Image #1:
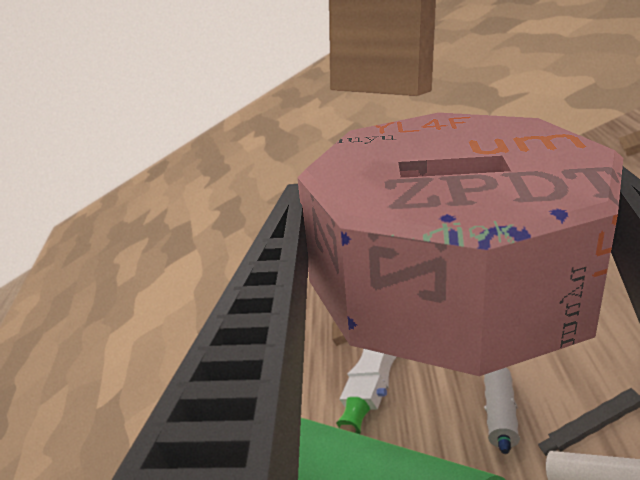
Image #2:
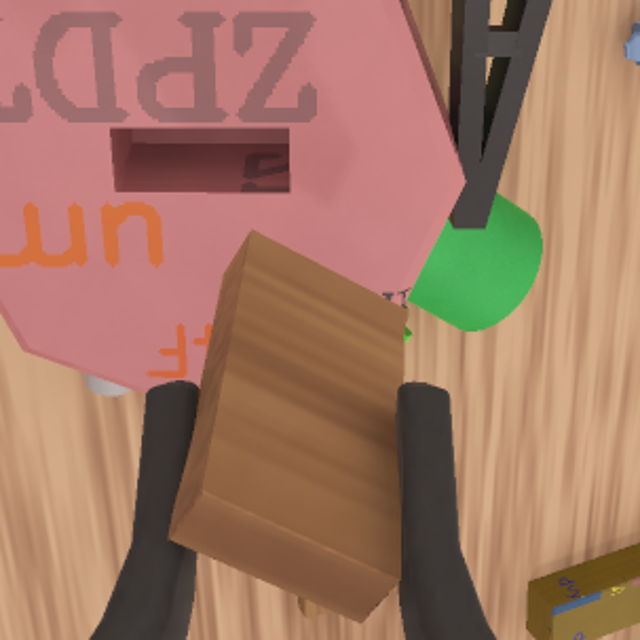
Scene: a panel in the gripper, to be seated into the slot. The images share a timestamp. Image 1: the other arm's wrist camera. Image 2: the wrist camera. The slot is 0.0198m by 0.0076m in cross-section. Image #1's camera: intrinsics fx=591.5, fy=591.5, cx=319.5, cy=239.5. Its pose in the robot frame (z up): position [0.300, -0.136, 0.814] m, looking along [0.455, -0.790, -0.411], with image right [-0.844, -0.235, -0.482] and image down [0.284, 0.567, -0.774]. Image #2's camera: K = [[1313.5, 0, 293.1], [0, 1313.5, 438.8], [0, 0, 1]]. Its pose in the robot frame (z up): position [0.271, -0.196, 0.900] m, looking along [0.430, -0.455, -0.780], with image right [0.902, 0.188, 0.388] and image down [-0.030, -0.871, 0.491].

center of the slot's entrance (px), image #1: [452, 166]
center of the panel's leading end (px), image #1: [379, 91]
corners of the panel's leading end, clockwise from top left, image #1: [330, 90], [346, 86], [431, 91], [417, 96]
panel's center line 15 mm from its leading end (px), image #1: [381, 7]
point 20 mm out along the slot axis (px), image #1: [455, 58]
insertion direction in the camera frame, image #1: [0.09, 0.87, 0.49]
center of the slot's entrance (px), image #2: [200, 160]
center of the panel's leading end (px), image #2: [314, 290]
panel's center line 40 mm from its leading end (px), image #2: [285, 551]
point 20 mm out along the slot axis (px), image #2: [185, 231]
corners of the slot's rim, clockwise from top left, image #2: [109, 127], [289, 127], [290, 192], [114, 192]
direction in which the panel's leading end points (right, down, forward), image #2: [0.07, -0.64, 0.77]
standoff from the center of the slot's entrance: 12.4 mm
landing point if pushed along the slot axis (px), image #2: [315, 243]
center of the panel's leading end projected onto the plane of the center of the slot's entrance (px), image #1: [382, 151]
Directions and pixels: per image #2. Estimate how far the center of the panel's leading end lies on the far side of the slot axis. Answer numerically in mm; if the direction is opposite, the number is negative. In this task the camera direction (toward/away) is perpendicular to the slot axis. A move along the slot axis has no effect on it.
8.3
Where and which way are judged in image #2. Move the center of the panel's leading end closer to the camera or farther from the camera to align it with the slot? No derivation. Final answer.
closer
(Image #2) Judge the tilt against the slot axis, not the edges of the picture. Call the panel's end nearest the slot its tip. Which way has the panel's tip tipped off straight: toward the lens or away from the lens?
Toward the lens, by 7.9°.
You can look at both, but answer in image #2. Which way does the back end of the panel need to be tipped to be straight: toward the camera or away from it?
The back end needs to be tipped toward the camera.
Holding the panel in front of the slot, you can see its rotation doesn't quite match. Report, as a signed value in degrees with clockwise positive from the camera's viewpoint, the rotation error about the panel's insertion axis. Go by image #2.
+29.7 degrees
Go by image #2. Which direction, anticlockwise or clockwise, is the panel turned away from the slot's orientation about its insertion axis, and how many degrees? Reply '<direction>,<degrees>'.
clockwise,29.7
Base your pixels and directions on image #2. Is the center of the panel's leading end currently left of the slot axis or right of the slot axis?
right
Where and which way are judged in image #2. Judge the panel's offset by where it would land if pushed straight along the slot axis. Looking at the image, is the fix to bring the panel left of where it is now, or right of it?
The fix is to bring it left.
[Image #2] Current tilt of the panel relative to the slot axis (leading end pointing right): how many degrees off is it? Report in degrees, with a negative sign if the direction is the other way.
2.3
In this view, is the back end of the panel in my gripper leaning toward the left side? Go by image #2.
Yes
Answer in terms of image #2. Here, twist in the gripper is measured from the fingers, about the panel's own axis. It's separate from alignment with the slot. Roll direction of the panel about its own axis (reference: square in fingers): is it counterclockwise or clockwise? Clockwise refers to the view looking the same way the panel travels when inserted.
clockwise
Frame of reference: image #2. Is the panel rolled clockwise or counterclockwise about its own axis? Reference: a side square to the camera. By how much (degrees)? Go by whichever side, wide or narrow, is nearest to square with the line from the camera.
clockwise, 24.2 deg
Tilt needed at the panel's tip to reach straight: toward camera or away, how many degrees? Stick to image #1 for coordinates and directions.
Away, 7.8°
